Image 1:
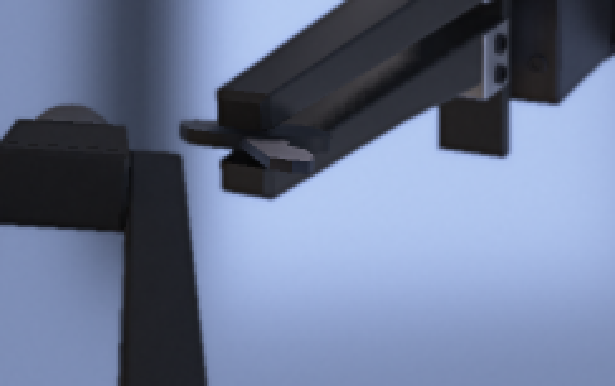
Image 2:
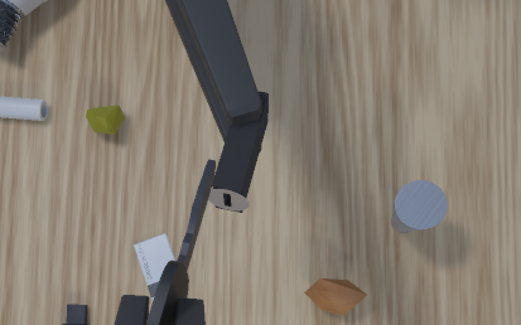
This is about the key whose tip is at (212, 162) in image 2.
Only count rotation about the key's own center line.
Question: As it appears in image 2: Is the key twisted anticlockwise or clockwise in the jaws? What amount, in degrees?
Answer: 8 degrees anticlockwise
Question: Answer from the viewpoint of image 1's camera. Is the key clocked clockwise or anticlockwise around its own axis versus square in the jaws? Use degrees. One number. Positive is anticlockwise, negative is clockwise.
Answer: -8
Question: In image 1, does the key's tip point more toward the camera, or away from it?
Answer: Toward
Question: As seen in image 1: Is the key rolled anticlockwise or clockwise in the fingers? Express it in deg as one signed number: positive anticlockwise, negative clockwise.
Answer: -8
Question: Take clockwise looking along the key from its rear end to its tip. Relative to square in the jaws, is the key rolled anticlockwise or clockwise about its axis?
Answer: Anticlockwise
